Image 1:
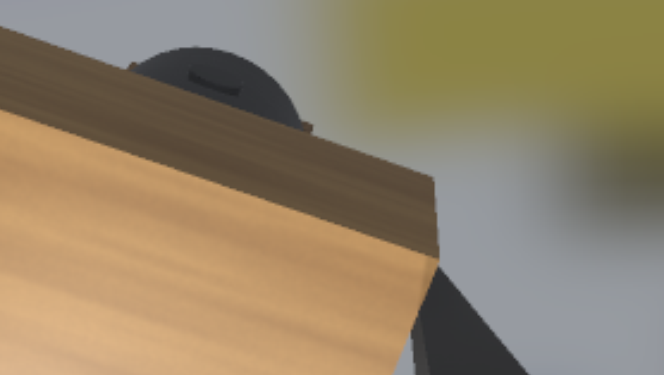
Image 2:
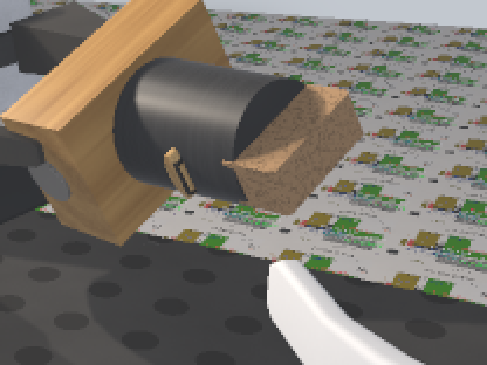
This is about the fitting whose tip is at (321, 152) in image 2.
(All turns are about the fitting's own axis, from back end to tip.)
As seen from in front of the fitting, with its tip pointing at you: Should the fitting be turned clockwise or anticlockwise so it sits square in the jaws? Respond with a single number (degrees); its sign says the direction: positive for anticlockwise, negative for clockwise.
-19
